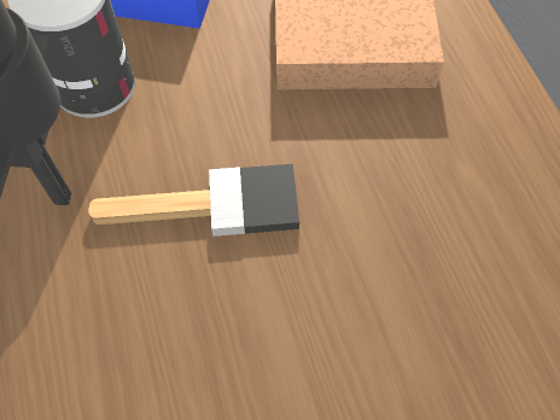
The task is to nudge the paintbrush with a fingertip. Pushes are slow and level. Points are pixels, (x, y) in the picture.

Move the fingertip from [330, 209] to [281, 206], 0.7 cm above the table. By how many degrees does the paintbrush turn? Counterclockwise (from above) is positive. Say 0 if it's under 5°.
0
